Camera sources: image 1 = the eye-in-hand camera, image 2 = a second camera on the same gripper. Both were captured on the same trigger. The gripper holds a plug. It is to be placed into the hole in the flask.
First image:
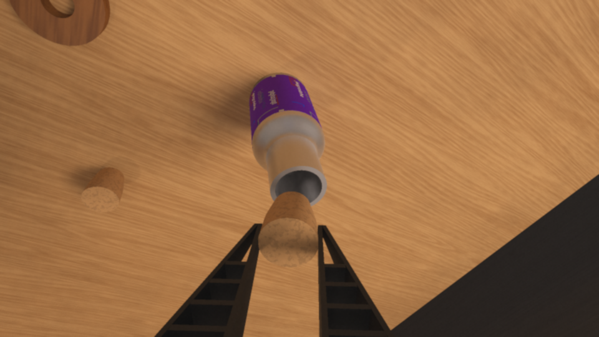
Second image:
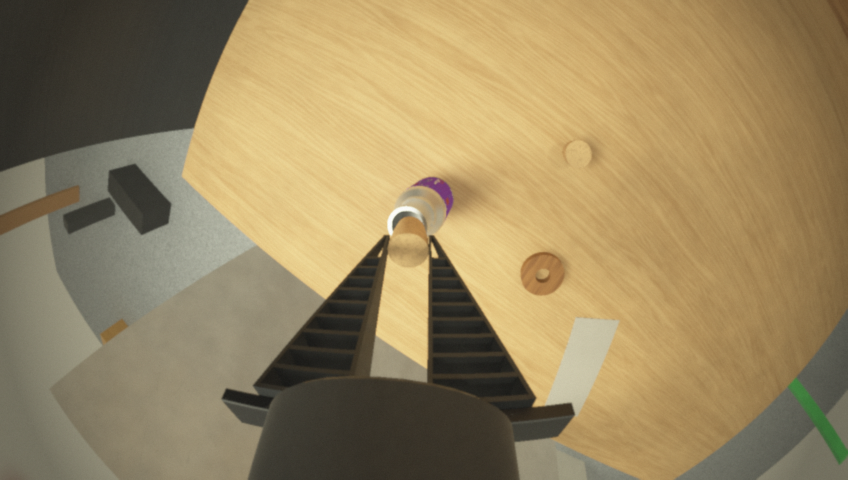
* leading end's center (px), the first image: [291, 208]
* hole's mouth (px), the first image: [298, 189]
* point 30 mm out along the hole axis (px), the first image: [308, 233]
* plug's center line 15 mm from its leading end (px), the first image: [290, 225]
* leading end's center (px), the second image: [410, 228]
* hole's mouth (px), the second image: [407, 226]
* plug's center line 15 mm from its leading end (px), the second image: [409, 240]
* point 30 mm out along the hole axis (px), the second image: [395, 240]
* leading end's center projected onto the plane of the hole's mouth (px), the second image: [414, 224]
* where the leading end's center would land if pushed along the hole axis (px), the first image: [289, 193]

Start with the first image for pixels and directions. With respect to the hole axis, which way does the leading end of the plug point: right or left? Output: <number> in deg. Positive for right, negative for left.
8

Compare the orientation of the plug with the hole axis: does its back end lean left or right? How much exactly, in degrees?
left, 8 degrees

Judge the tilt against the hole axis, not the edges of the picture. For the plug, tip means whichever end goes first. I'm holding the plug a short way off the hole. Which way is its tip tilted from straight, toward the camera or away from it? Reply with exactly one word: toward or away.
away

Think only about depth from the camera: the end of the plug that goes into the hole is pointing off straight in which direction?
Away from the camera

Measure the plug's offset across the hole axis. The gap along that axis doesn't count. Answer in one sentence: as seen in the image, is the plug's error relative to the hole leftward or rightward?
Its error is leftward.

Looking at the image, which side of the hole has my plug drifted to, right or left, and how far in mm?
Left, 5.3 mm

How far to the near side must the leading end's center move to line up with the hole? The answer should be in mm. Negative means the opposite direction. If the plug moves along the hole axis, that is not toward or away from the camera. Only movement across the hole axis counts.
1.5

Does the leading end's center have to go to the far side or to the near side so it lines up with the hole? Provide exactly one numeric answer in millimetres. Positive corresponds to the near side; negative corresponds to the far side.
1.5
